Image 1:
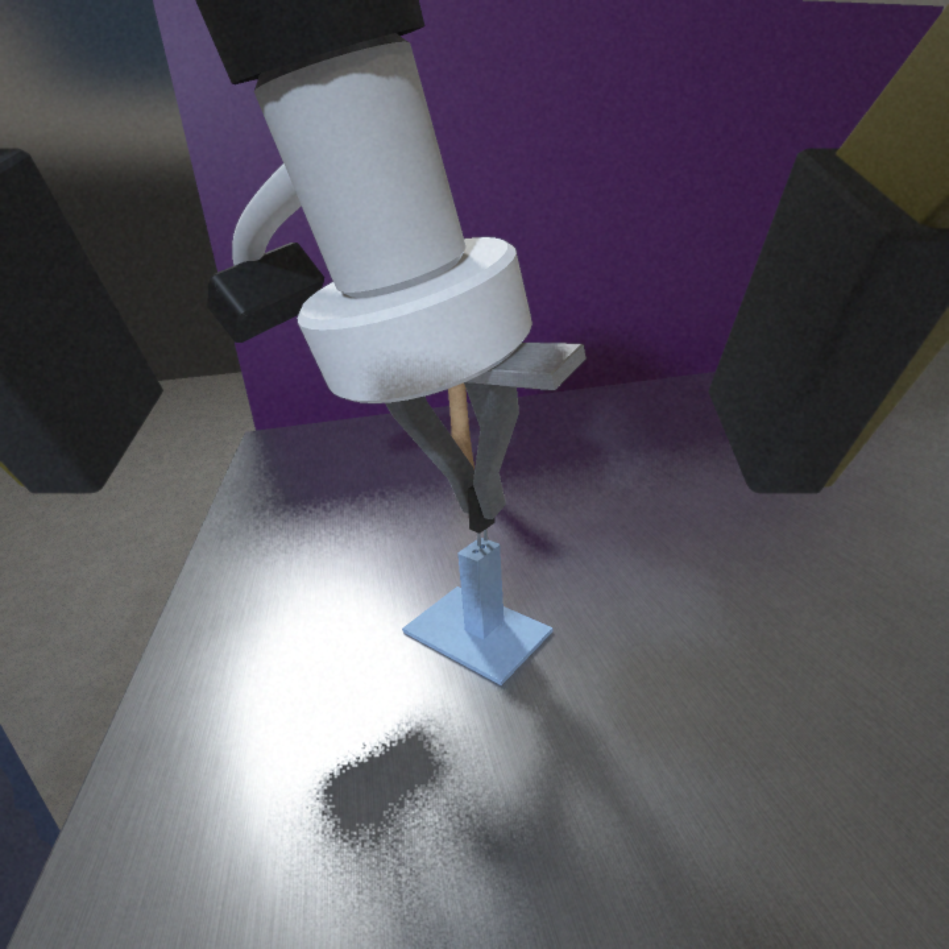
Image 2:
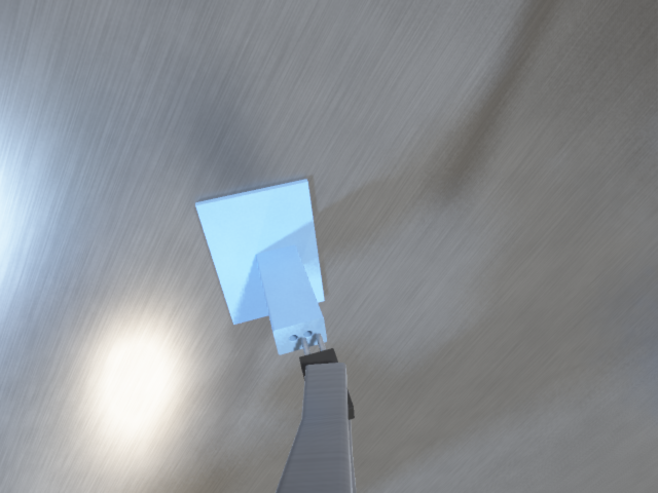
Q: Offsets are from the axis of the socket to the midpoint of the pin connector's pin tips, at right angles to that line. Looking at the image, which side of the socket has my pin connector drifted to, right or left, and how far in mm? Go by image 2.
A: Right, 3.1 mm
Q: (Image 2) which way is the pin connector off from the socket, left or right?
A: right
